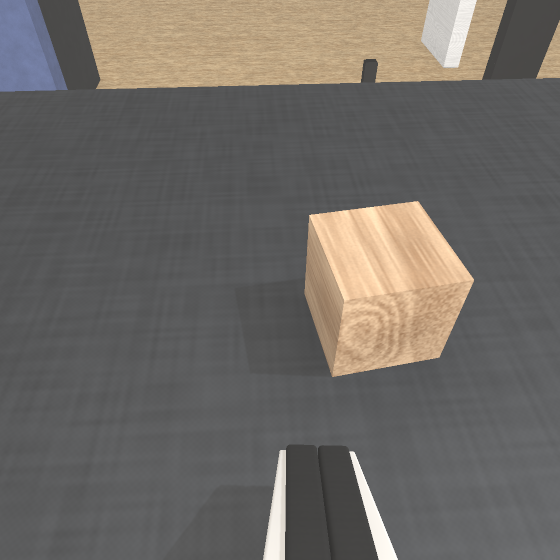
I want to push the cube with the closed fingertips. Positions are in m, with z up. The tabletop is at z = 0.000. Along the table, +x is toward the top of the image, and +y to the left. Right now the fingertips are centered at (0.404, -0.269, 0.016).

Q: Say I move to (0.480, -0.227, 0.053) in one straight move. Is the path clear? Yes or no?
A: Yes

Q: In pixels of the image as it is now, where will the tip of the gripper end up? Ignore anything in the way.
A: (157, 153)

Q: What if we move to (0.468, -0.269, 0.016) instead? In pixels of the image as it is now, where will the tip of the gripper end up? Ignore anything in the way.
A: (304, 276)

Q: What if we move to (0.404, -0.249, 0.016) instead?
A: (224, 484)

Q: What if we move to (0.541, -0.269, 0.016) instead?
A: (298, 156)
